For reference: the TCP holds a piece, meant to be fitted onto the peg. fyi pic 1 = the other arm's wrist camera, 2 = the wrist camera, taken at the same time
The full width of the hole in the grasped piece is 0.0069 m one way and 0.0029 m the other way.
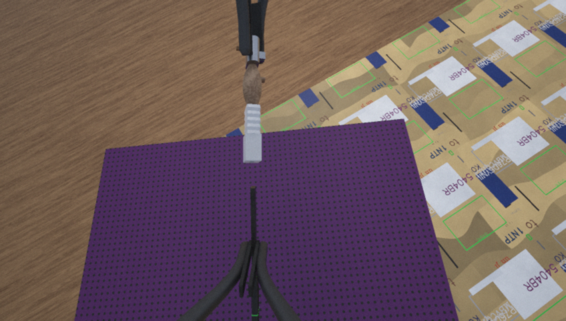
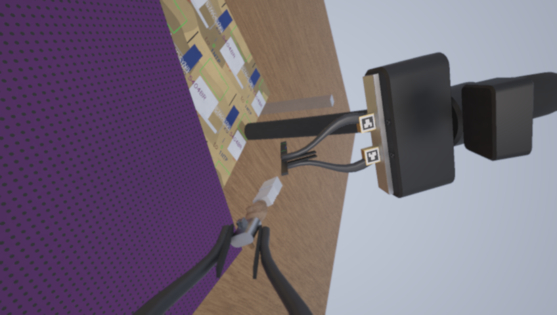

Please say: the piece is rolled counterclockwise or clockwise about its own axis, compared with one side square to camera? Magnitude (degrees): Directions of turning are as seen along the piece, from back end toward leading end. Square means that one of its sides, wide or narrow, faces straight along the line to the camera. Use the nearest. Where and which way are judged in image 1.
8° counterclockwise
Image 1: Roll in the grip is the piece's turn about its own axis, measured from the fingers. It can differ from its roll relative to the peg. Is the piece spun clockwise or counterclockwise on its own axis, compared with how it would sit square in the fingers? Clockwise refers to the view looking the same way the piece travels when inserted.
Counterclockwise
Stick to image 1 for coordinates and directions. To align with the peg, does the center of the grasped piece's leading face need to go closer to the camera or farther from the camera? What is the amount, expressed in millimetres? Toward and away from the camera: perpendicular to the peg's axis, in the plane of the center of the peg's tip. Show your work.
Image 1: leading end at (252, 161), peg at (253, 187)
Image 2: leading end at (273, 183), peg at (284, 174)
Let g be the gap along the axis, d the offset away from image 1's camera, and s the offset to the right in image 1
s ≈ -0.2 mm
In image 1 it looks 15.2 mm out along the axis: 0.98 g + 0.22 d = 15.2
In image 2 it looks -10.0 mm across the axis (right is positive): -0.95 d - 0.32 s = -10.0
Solving: g = 13.1 mm, d = 10.6 mm
Answer: 10.6 mm closer
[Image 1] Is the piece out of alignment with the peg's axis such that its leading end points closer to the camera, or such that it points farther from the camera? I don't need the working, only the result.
Closer
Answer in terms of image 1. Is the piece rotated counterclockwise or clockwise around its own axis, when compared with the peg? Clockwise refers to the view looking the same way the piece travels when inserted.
Counterclockwise
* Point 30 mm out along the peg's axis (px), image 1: (252, 134)
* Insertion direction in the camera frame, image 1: [0.01, 0.99, 0.11]
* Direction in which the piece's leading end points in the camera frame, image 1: [0.01, 0.99, -0.10]
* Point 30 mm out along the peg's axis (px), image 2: (285, 187)
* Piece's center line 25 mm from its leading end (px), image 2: (265, 197)
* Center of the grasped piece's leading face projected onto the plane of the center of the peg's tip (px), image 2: (273, 178)
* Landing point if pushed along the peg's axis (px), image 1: (252, 183)
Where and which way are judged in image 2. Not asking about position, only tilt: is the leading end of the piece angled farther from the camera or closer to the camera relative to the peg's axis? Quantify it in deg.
4° closer
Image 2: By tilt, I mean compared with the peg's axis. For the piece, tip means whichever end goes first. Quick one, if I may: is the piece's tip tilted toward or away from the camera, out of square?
Toward
